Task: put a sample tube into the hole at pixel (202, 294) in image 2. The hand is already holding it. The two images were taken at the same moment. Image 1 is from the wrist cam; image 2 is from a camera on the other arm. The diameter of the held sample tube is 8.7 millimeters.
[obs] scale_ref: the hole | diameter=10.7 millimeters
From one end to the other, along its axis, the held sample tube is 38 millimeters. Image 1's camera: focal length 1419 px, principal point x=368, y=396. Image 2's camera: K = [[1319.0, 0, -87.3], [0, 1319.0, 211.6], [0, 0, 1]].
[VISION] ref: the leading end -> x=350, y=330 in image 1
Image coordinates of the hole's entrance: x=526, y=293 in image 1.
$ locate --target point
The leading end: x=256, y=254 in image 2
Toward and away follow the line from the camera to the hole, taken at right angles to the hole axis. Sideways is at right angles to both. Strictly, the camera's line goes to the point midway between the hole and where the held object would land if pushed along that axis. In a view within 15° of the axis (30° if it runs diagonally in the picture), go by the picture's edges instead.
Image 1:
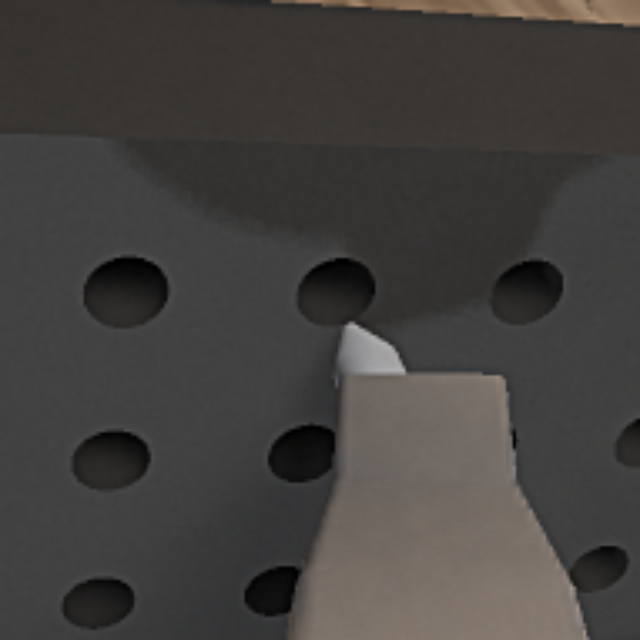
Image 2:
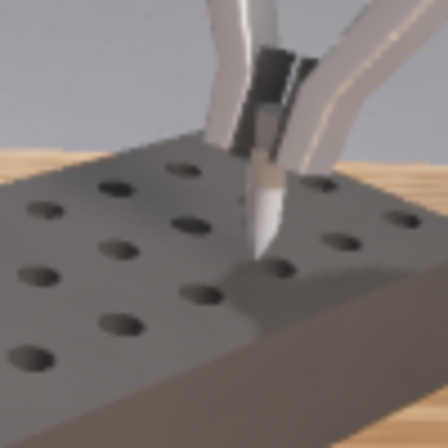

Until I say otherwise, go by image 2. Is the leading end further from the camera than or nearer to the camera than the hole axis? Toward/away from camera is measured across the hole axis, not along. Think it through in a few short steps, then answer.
Image 2: leading end at x=256, y=254, hole at x=202, y=294
Image 1: leading end at x=350, y=330, hole at x=526, y=293
Let g be the gap along the axis, d the offset away from image 2's camera, and s the offset to the right in image 2
s ≈ 10.8 mm
In image 2 it looks 12.0 mm out along the axis: 0.89 g + 0.45 d - 0.01 s = 12.0
In image 1 it looks -22.1 mm across the axis (right is positive): -1.0 d + 0.08 s = -22.1
Solving: g = 2.0 mm, d = 23.0 mm
=> further

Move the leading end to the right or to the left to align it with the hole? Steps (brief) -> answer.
Leading end at x=256, y=254, hole at x=202, y=294
Gap along the axis ≈ 1.9 mm
Pushed straight in, it lands at x=254, y=261
Its miss has a component of 46.0 px to the right
Scale that way ≈ 4.26 px/mm
Offset = 46.0 / 4.26 = 10.8 mm
=> left
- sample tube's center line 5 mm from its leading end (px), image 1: x=360, y=353
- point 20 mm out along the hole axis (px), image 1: x=582, y=381
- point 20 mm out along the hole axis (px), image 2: x=215, y=217
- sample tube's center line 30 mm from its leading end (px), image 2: x=272, y=141
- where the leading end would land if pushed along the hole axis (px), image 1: x=346, y=321
